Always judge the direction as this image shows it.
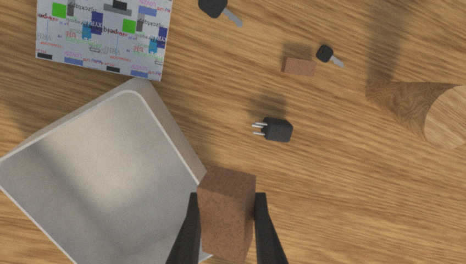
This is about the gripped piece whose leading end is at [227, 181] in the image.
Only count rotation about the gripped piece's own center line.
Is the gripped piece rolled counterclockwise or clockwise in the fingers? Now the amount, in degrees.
clockwise, 20°
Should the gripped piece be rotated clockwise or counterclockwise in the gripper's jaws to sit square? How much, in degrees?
counterclockwise, 20°
